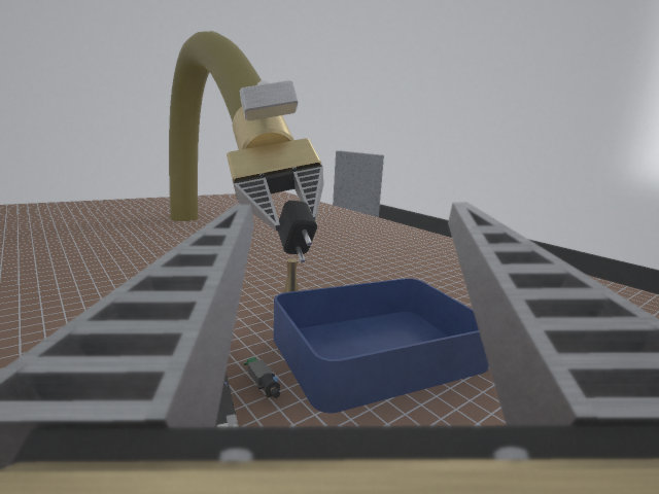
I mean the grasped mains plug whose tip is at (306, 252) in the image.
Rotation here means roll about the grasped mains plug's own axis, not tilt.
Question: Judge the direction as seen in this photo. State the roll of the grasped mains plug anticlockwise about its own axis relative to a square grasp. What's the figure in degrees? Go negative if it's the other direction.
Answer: -22
